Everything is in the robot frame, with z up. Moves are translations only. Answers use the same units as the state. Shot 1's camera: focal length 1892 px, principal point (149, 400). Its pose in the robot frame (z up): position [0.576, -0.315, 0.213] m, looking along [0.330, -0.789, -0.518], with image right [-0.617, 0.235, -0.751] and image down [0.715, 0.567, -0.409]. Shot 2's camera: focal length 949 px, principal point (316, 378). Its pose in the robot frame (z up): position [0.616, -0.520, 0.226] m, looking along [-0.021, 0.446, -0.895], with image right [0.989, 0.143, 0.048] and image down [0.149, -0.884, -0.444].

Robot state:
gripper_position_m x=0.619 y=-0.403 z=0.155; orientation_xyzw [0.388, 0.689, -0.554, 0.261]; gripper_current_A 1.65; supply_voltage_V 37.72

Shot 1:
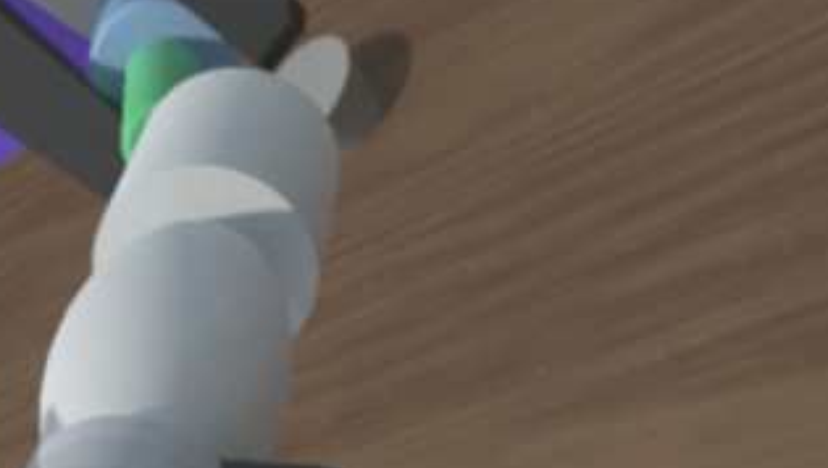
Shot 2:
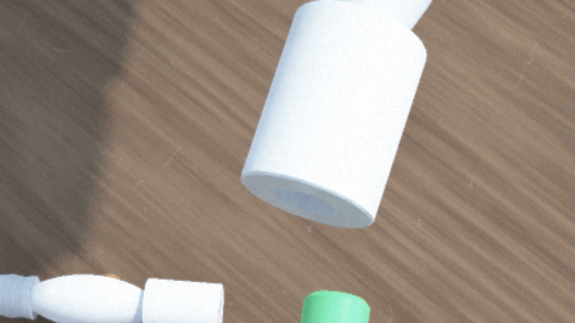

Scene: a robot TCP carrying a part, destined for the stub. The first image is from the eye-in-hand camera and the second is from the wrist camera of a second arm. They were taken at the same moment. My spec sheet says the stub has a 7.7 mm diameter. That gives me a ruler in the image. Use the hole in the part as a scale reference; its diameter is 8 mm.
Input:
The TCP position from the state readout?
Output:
x=0.619 y=-0.403 z=0.155

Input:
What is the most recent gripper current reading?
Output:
1.65 A
